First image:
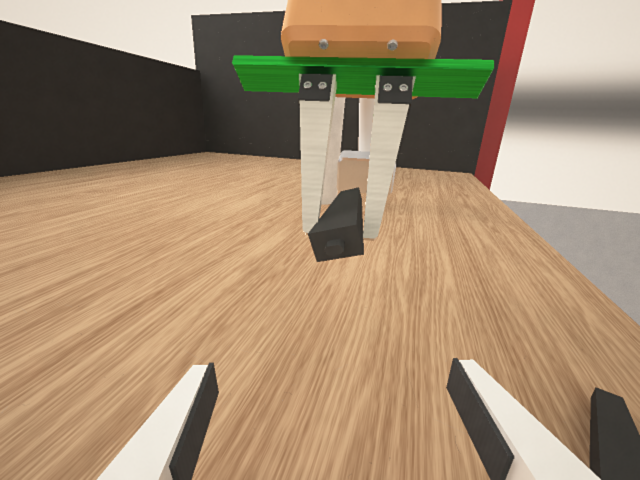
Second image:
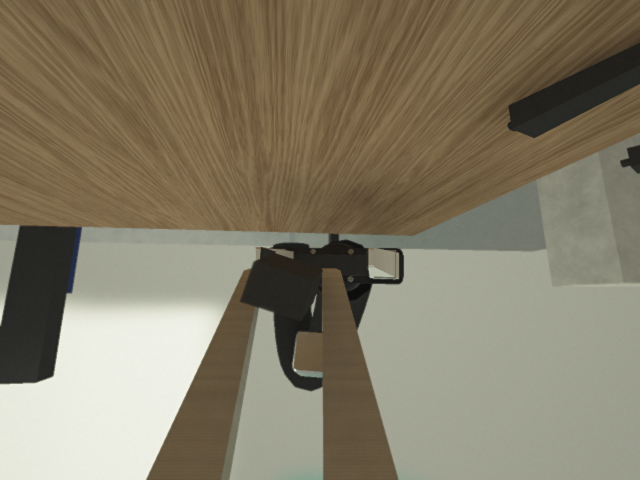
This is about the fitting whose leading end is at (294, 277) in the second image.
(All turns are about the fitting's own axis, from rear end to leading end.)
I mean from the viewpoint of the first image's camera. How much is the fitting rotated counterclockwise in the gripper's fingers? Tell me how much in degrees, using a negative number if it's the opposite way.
18

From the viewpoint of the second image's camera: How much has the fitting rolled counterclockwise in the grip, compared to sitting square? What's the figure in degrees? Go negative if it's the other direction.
-18

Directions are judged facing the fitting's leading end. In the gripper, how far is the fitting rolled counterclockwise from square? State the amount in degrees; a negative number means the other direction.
18

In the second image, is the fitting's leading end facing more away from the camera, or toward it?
Away

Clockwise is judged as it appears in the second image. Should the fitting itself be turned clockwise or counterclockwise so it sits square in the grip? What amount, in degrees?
Counterclockwise, 18 degrees
